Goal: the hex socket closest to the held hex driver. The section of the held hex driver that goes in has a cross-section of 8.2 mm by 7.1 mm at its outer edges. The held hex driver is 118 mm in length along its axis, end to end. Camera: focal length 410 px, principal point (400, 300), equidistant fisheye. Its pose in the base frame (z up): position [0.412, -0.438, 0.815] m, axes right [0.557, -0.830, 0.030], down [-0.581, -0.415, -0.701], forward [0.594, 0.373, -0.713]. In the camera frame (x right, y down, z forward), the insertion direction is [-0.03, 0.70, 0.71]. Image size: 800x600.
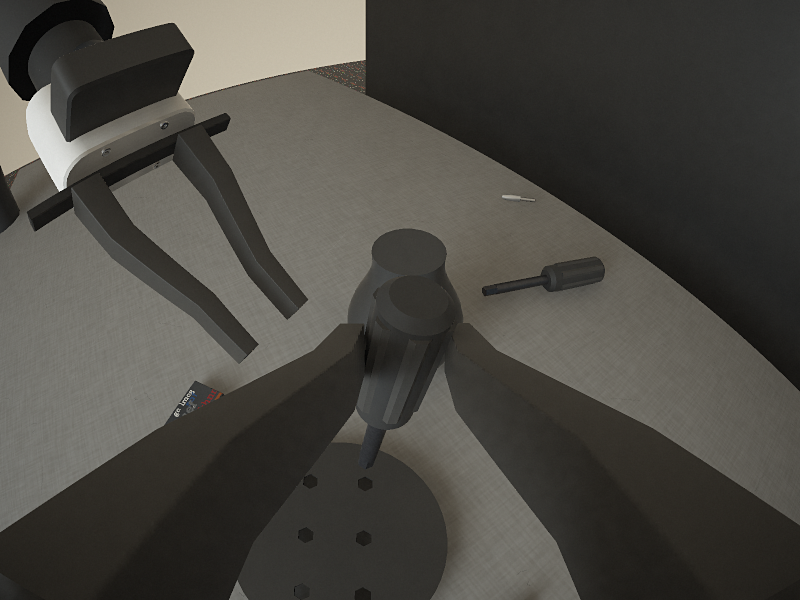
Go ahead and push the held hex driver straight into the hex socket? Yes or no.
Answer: No. Swing the held hex driver's top 9° left, pivoting on its leading end. Shift the held hex driver 1.6 mm left and 3.0 mm to the near side. Then slide it straight in.
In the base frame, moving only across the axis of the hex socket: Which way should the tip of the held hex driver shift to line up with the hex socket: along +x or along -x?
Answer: -x
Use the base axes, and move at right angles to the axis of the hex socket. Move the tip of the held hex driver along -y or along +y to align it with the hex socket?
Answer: -y
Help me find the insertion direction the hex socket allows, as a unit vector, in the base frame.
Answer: [0.00, 0.00, -1.00]
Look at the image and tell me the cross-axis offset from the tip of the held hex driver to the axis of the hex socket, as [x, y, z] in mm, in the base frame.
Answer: [-3.3, -0.9, 0.0]
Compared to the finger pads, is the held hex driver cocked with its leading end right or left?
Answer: Left
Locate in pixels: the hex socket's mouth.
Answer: (365, 483)
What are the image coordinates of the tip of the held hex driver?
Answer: (365, 462)
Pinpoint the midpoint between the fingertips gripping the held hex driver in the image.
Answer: (404, 348)
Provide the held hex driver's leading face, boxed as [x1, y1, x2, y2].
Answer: [359, 456, 371, 468]
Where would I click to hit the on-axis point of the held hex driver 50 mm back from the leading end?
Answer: (380, 416)
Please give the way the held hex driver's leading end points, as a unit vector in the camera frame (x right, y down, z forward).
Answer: [-0.19, 0.69, 0.70]
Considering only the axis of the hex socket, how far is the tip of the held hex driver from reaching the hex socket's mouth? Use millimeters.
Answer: 24.2 mm
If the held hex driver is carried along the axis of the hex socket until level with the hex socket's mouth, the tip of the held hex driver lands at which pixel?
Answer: (367, 478)
